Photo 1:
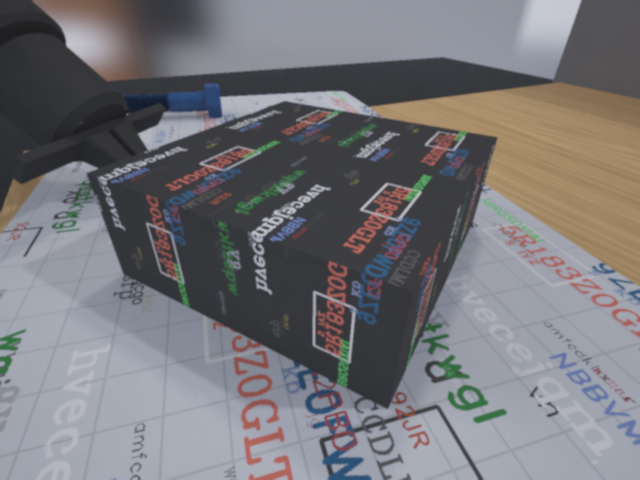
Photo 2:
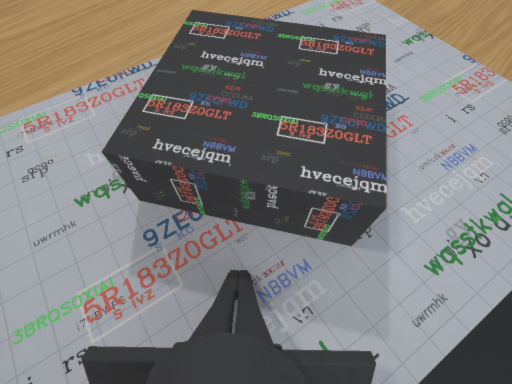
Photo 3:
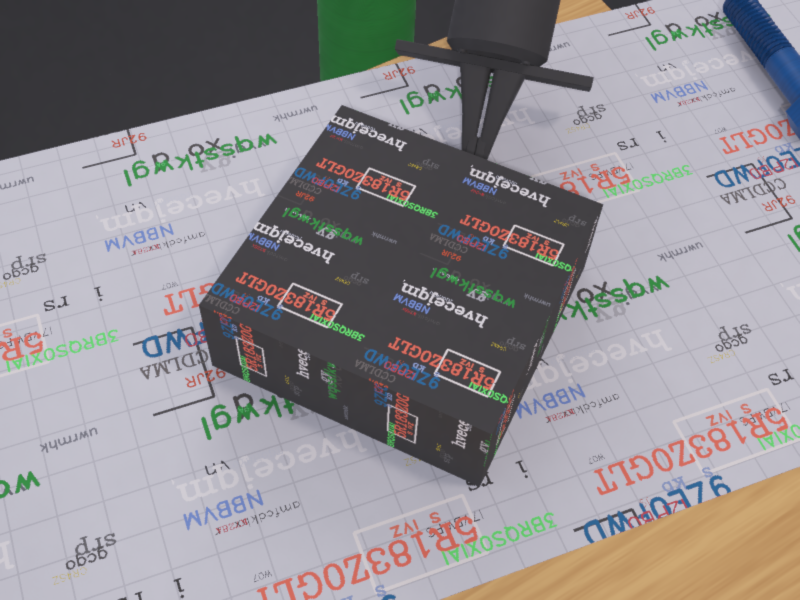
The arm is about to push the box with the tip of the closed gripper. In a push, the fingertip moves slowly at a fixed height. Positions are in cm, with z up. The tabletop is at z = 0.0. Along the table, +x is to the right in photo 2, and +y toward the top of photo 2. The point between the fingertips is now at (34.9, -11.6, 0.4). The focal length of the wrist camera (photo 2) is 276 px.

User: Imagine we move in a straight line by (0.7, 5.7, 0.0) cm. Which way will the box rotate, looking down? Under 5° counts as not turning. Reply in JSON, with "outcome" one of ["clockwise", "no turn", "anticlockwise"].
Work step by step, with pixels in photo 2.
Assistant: The push goes from (239, 274) to (252, 187).
In photo 2, it goes mostly up.
The center of mass is at (264, 116). Projected to the push's height, it's at (263, 138).
The push's line passes through the center of mass.
Pushing up, through the center of mass, slides it with almost no turn.
Answer: {"outcome": "no turn"}
